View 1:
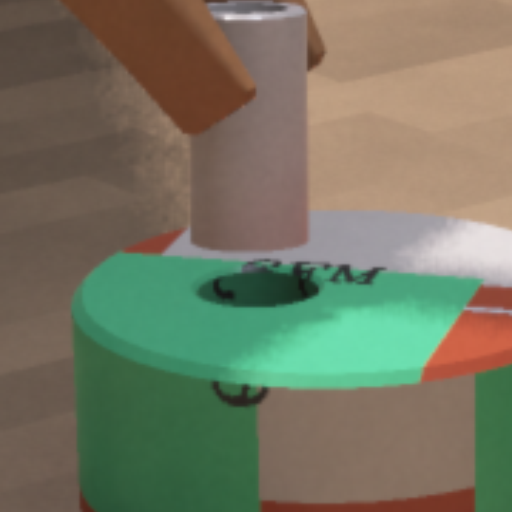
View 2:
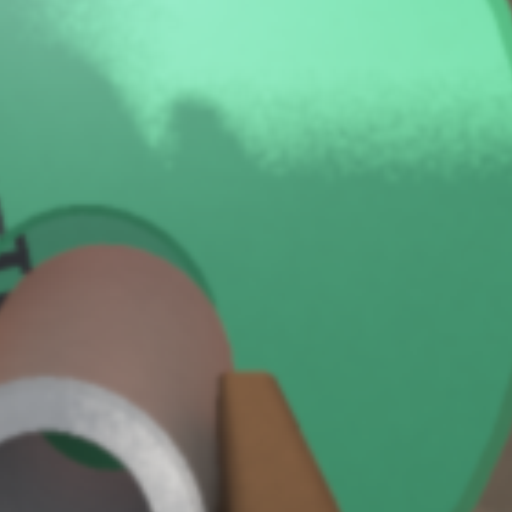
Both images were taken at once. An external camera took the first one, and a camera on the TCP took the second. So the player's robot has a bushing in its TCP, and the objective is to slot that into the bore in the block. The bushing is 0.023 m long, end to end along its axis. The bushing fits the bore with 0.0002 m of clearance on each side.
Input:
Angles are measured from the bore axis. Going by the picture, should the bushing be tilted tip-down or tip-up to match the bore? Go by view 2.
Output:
tip-down
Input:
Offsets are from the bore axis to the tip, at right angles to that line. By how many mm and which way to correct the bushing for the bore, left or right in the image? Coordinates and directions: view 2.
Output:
1 mm left
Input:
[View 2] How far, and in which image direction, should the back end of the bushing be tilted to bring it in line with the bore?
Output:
6° to the right
